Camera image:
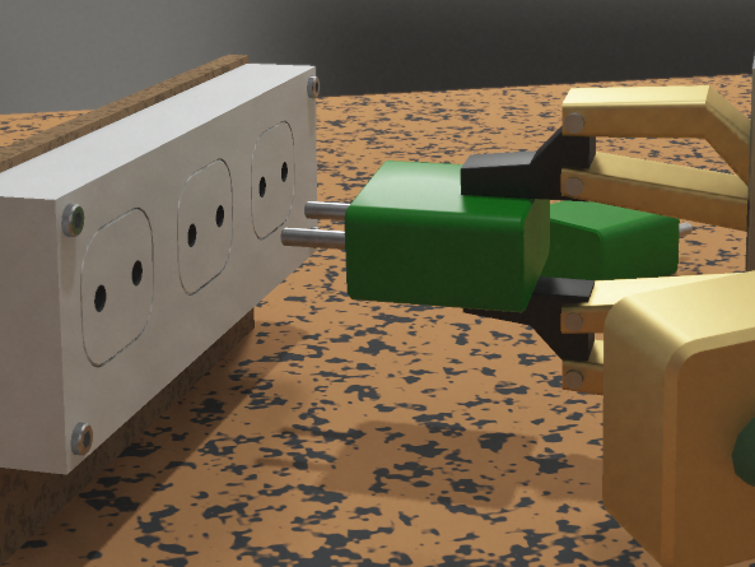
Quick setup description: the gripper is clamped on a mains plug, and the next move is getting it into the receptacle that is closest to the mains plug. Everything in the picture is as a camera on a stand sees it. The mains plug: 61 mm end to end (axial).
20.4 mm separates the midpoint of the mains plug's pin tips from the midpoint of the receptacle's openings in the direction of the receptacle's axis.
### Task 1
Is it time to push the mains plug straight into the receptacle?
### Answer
Not yet. Roll the mains plug 6° clockwise, as seen from its rear end. Shift the mains plug 2.1 mm down in the image and 7.6 mm toward the camera. Then push it straight in.
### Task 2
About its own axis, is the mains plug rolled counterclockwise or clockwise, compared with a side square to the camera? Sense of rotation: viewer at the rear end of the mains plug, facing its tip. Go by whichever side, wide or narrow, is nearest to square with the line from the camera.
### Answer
counterclockwise
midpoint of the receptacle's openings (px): (206, 225)
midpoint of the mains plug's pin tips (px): (294, 222)
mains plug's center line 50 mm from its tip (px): (492, 235)
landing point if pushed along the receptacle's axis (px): (217, 217)
